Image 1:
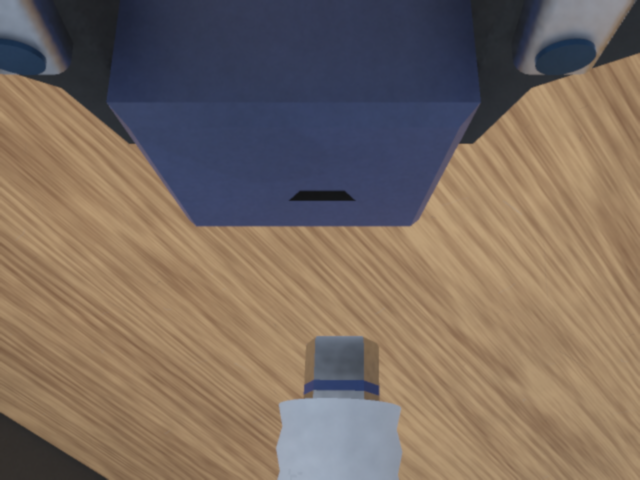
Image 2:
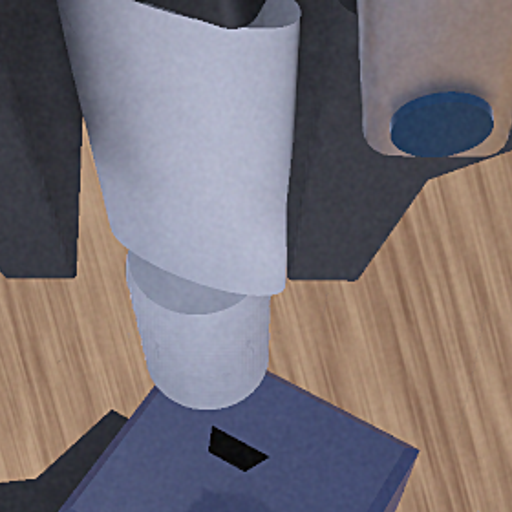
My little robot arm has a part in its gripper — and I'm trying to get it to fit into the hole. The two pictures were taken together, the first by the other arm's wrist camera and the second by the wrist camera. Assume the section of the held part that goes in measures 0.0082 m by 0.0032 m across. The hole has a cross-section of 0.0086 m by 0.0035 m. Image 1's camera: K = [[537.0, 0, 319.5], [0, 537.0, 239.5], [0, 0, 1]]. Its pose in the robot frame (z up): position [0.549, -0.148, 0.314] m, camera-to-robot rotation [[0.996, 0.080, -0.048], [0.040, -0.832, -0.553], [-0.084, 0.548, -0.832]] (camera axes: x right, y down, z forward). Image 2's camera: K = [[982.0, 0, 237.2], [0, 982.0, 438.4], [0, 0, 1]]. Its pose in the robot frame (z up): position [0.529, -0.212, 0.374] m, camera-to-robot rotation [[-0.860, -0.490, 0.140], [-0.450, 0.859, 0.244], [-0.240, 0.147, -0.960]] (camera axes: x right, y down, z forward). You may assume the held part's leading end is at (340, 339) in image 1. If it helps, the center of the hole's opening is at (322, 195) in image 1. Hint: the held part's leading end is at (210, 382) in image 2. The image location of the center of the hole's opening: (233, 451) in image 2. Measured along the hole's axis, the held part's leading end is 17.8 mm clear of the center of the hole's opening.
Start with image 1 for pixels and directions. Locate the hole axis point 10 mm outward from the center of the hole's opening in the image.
(322, 274)

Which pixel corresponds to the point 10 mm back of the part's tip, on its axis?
(339, 436)

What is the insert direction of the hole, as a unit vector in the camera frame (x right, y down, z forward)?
[0.00, -0.96, 0.30]

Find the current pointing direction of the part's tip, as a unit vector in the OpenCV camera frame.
[0.03, -0.91, 0.41]

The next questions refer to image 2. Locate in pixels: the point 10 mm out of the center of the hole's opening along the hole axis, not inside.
(235, 411)

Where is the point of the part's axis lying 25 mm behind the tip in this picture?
(197, 261)

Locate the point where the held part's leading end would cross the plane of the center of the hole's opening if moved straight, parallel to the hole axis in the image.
(210, 457)

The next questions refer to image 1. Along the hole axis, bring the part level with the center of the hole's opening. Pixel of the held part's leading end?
(339, 188)

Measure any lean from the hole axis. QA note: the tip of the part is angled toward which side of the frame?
Right

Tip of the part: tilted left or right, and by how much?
Right by 2°

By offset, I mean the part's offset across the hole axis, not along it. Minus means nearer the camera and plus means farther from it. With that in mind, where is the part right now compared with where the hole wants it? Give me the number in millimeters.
-2.2 mm

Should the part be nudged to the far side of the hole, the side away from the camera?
Yes

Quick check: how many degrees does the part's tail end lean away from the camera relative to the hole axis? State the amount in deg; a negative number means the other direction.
-7

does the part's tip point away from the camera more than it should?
yes

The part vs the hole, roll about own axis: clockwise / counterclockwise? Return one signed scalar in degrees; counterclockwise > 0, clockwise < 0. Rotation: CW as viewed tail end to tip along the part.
+7

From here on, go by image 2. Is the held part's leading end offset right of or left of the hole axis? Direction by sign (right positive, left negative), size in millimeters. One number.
-2.9
